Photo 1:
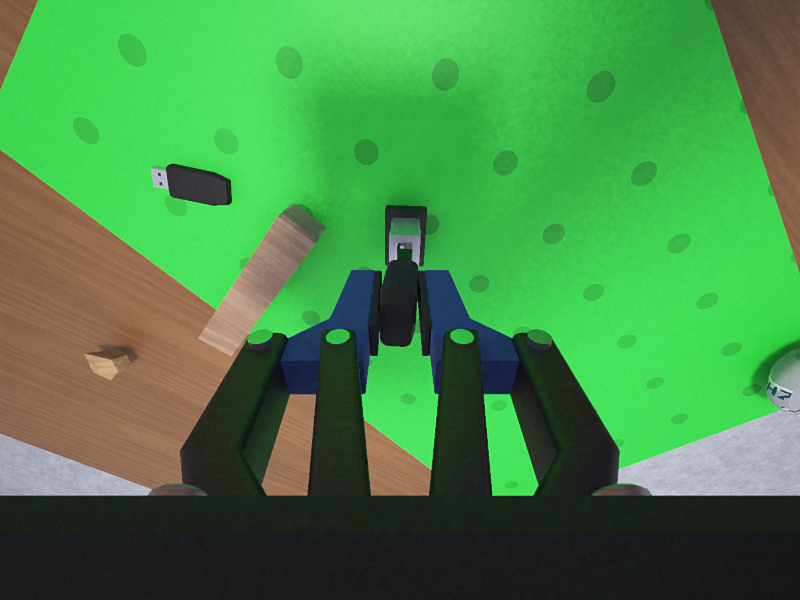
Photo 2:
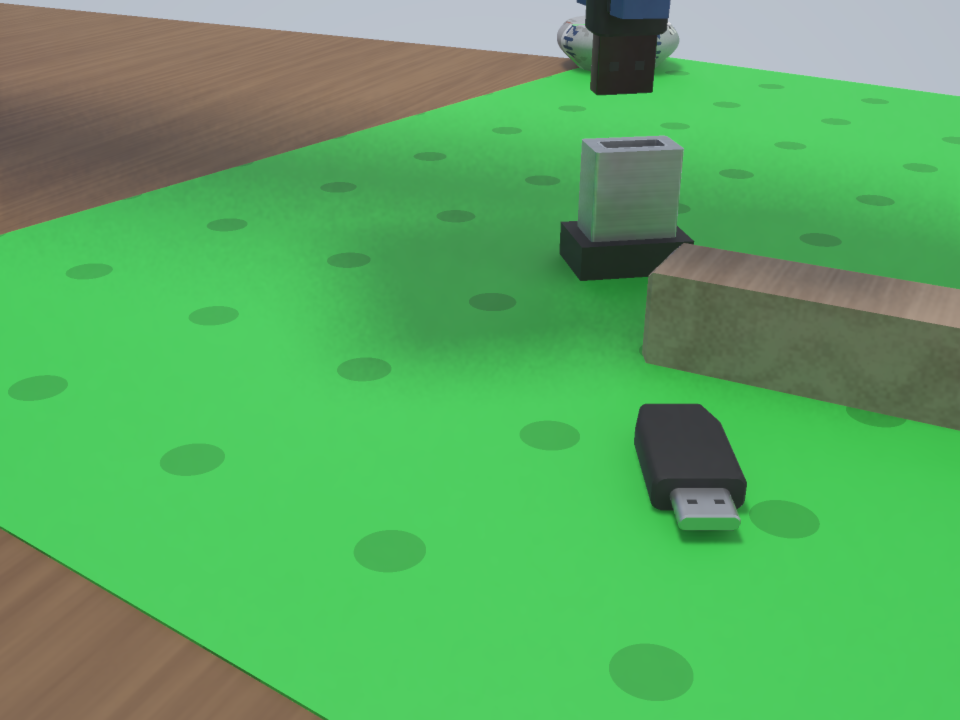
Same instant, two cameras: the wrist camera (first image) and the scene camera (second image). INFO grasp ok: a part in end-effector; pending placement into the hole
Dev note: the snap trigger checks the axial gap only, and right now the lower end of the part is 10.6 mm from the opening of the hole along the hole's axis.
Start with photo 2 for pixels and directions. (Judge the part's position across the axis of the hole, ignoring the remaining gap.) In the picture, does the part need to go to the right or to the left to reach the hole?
It needs to go to the right.

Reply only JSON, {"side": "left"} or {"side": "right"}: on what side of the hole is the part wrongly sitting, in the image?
{"side": "left"}

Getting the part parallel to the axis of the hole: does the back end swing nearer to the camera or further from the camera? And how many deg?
Further, 2.9°
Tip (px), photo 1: (405, 265)
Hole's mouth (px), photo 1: (404, 259)
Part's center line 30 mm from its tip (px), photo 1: (397, 315)
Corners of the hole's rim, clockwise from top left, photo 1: (397, 242), (411, 243), (410, 274), (396, 274)
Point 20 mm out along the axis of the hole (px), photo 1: (402, 286)
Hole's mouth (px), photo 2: (632, 143)
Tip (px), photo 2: (621, 91)
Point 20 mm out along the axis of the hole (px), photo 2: (639, 44)
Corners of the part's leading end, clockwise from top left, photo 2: (589, 90), (645, 87), (653, 93), (596, 96)
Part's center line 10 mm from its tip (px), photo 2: (624, 41)
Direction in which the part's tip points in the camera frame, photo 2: [-0.01, 0.88, 0.48]
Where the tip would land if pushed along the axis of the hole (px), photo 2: (617, 143)
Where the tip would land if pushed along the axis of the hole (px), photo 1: (406, 251)
